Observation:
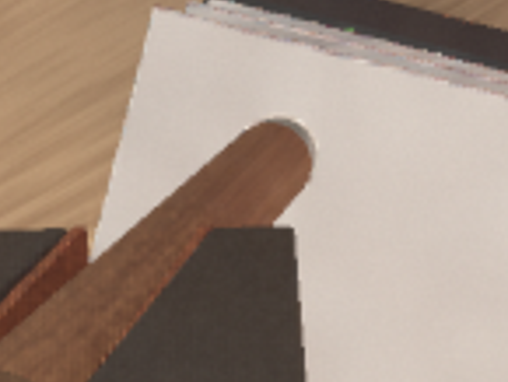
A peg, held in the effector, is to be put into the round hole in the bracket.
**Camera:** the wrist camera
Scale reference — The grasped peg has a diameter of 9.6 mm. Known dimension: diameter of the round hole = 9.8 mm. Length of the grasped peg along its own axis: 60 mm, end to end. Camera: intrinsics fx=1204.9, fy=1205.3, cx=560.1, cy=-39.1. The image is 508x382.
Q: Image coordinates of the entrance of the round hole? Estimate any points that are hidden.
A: x=277, y=156
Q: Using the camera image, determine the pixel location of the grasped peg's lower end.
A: x=271, y=162
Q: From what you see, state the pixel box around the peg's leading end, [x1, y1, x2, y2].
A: [230, 122, 311, 202]
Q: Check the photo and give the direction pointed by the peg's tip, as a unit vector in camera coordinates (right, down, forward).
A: [0.07, -0.14, 0.99]
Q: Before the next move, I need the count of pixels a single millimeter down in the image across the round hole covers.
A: 7.7
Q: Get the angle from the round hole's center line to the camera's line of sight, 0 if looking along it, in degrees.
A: 15
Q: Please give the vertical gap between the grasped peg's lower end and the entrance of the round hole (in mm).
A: 17.2
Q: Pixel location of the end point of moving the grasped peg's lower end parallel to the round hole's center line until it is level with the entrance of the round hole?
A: x=299, y=139
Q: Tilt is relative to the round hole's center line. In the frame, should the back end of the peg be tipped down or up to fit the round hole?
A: up
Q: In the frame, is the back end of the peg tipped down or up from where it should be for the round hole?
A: down
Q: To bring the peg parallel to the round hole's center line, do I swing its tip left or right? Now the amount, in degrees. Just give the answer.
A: 5° left
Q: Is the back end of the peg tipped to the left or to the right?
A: left
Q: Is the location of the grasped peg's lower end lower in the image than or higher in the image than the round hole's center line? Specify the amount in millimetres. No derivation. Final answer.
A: 2.2 mm higher
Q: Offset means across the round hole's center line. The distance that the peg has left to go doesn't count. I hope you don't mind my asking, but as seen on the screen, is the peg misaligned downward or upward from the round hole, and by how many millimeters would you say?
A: Upward, 2.2 mm
